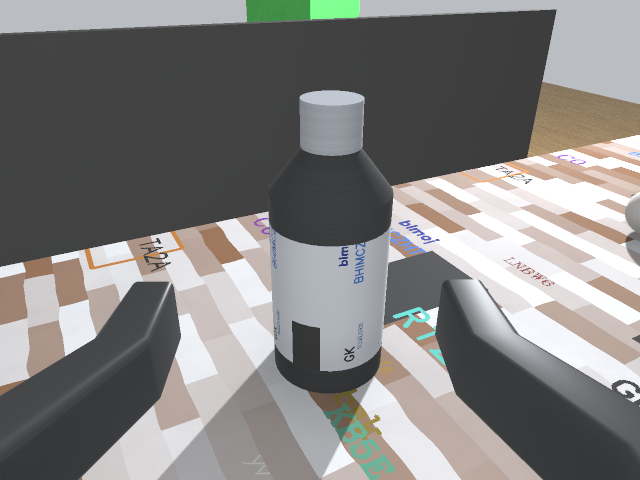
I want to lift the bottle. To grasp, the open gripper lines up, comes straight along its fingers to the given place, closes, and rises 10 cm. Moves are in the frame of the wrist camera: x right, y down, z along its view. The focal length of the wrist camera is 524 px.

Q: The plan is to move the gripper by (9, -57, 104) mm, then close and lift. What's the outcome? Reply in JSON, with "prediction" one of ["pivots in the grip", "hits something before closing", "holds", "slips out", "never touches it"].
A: {"prediction": "slips out"}

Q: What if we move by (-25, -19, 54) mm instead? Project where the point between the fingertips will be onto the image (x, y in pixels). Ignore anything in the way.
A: (239, 234)

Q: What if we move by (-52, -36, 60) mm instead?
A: (164, 186)

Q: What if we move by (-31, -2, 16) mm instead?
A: (196, 294)

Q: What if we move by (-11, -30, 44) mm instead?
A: (278, 199)

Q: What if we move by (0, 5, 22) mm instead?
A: (310, 319)

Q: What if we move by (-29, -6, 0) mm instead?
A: (188, 285)

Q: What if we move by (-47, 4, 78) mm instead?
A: (191, 295)

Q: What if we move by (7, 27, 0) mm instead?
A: (339, 426)
